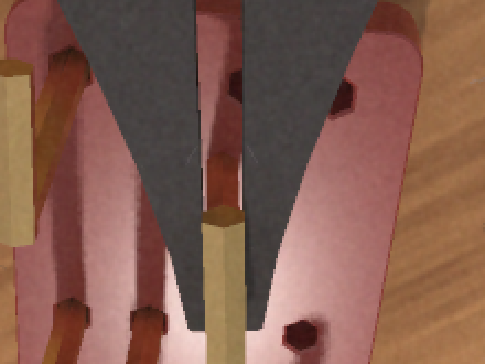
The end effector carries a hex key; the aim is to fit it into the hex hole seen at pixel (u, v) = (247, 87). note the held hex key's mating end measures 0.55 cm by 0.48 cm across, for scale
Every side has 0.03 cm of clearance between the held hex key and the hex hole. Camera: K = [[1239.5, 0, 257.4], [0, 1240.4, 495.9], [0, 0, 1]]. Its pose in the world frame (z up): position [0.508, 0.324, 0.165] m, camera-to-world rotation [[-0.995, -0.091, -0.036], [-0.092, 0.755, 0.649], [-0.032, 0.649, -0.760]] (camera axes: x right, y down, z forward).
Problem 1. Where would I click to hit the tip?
(222, 167)
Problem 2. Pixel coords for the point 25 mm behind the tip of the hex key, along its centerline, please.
(223, 246)
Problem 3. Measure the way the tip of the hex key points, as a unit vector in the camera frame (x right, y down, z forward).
[-0.03, -0.64, 0.77]
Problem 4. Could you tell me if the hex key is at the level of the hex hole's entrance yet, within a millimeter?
yes
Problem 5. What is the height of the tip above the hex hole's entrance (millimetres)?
0.3
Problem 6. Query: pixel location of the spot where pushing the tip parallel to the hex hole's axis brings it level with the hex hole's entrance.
(222, 166)
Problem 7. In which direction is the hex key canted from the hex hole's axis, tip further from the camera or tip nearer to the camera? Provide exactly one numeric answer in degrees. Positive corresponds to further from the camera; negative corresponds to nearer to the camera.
1
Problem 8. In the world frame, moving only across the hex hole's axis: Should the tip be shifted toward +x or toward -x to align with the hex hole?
-x
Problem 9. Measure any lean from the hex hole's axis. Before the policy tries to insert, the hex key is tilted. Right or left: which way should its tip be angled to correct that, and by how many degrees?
Right, 4 degrees
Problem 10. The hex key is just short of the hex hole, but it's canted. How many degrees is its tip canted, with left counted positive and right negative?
+4°
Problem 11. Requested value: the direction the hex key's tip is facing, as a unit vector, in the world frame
[0.06, 0.02, -1.00]
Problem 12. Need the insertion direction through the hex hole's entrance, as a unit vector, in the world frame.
[0.00, 0.00, -1.00]
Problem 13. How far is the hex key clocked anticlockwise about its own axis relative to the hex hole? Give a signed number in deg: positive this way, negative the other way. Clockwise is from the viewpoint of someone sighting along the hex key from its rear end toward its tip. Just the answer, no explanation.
5
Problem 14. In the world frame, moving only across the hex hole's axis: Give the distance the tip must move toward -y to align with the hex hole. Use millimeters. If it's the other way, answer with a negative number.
12.8
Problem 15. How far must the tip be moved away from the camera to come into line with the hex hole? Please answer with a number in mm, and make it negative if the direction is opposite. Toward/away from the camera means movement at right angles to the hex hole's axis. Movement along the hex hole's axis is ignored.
-12.9
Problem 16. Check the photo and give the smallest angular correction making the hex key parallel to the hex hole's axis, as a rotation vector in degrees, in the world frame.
[-1, 4, 0]
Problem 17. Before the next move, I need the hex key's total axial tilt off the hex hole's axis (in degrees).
4
